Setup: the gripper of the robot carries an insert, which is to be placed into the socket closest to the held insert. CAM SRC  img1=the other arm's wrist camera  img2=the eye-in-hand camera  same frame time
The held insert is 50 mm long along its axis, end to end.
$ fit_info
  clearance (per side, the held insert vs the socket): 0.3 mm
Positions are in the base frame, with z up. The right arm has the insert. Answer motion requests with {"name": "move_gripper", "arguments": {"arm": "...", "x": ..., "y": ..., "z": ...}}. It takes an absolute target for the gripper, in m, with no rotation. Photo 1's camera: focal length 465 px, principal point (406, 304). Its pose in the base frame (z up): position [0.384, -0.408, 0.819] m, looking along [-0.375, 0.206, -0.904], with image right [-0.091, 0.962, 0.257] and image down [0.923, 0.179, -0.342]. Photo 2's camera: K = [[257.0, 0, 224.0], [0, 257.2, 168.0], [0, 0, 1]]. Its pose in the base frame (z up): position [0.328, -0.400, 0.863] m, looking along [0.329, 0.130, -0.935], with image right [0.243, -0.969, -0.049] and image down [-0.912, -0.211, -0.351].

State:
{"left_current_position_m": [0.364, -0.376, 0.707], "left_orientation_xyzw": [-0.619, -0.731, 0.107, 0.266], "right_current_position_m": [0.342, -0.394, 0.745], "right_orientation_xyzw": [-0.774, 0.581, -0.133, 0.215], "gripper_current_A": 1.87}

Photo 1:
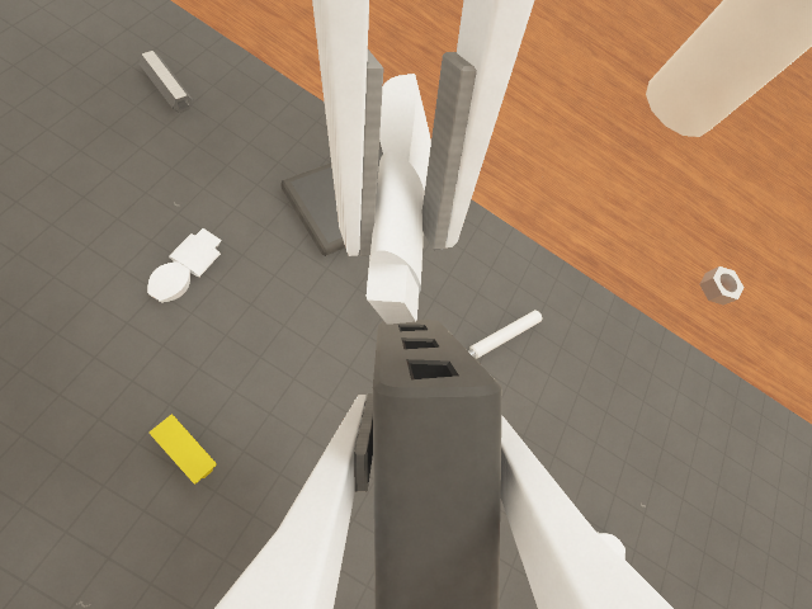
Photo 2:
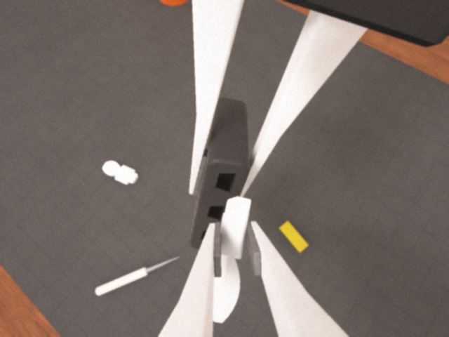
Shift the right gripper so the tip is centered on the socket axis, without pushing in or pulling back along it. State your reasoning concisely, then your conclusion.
Now at [0.342, -0.394, 0.745]
Move by [-0.001, 0.006, 0.001]
x: 0.342 - 0.001 = 0.341
y: -0.394 + 0.006 = -0.388
z: 0.745 + 0.001 = 0.746
Final answer: {"name": "move_gripper", "arguments": {"arm": "right", "x": 0.341, "y": -0.388, "z": 0.746}}
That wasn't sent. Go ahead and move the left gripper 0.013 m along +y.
{"name": "move_gripper", "arguments": {"arm": "left", "x": 0.364, "y": -0.363, "z": 0.707}}
